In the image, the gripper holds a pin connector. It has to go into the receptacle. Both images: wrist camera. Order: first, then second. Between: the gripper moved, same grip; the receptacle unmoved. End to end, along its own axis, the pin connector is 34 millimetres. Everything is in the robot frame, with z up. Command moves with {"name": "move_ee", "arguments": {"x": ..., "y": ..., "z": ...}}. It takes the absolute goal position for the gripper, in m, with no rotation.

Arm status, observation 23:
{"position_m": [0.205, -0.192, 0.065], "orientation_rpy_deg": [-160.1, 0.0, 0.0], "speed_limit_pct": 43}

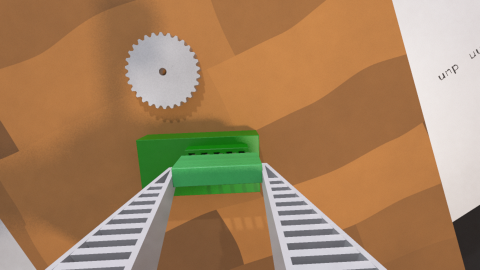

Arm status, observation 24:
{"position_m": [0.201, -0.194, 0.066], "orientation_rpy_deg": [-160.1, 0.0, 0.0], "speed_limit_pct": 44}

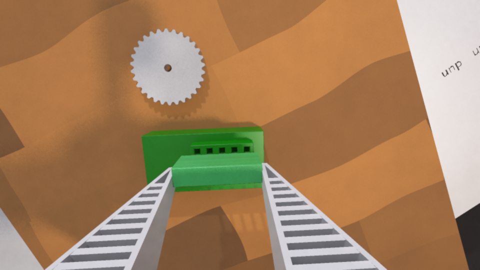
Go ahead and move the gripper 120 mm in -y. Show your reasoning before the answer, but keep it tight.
Now at [0.201, -0.194, 0.066]
Move by [0.000, -0.120, 0.000]
x: 0.201 + 0.000 = 0.201
y: -0.194 - 0.120 = -0.314
z: 0.066 + 0.000 = 0.066
Final answer: {"name": "move_ee", "arguments": {"x": 0.201, "y": -0.314, "z": 0.066}}
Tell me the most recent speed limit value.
44%
